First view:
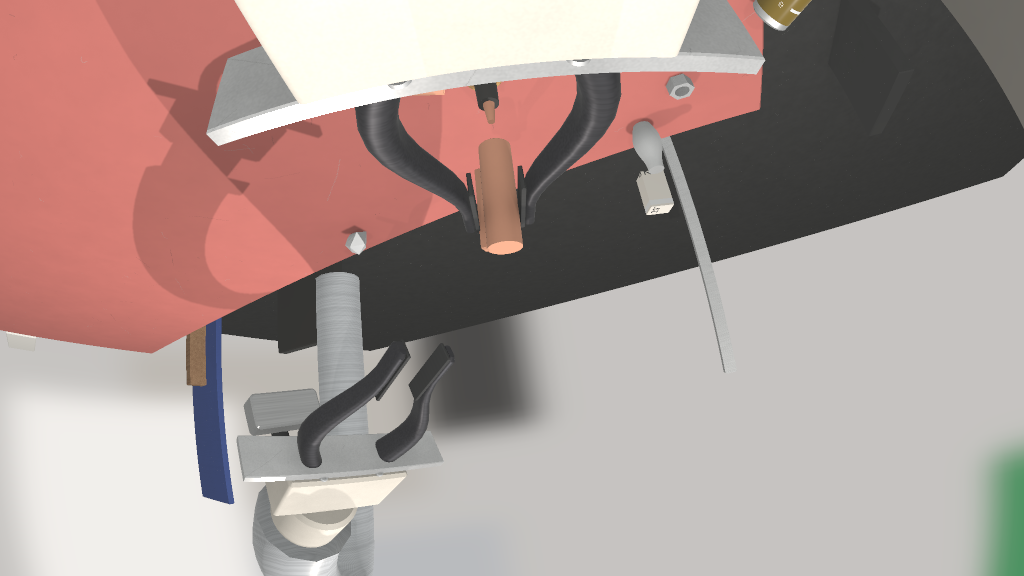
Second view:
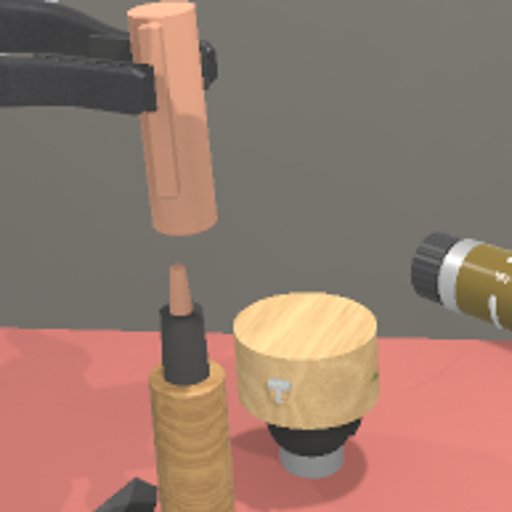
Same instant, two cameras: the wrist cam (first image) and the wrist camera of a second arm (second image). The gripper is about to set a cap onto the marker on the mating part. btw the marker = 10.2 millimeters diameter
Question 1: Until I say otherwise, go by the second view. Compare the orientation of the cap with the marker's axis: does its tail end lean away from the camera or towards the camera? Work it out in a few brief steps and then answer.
Leading end at (185, 222)
30 mm back along its center line: (169, 84)
If it were straight, that would be at (173, 82)
The difference has a component of 1.3 px towards the camera
At about 1.27 px/mm, that's 1.3 / 1.27 = 1.0 mm
Its tail end leans asin(1.0 / 30) = 2° that way, so its leading end points away from the camera
So: Towards
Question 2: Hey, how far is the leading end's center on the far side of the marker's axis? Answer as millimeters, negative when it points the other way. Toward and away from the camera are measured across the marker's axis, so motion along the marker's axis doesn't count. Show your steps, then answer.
The second view: leading end at (185, 222), marker at (177, 267)
The first view: leading end at (494, 146), marker at (491, 121)
Let g be the gap along the axis, d the offset away from the second view's camera, and s the offset to the right in the second view
s ≈ 2.4 mm
In the second view it looks 8.9 mm out along the axis: 0.91 g + 0.41 d = 8.9
In the first view it looks -0.6 mm across the axis (right is positive): 0.81 d + 0.59 s = -0.6
Solving: g = 10.9 mm, d = -2.5 mm
So: -2.5
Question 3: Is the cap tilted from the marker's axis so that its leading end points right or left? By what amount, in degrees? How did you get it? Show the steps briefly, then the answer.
Leading end at (185, 222)
30 mm back along its center line: (169, 84)
If it were straight, that would be at (173, 82)
The difference has a component of 4.5 px left
At about 5.0 px/mm, that's 4.5 / 5.0 = 0.9 mm
Its tail end leans asin(0.9 / 30) = 2° that way, so its leading end points right
So: 2 deg right
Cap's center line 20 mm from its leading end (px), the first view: (498, 188)
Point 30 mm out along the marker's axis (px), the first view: (501, 182)
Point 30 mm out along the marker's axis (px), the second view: (166, 131)
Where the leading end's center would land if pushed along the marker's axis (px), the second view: (189, 271)
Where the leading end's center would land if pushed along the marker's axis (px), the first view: (491, 126)
